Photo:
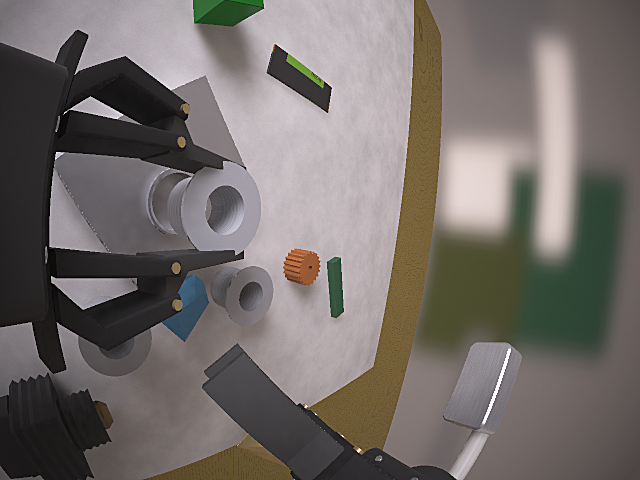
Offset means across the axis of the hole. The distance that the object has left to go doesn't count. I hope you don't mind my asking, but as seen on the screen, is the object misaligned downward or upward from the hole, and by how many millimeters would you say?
Downward, 3 mm
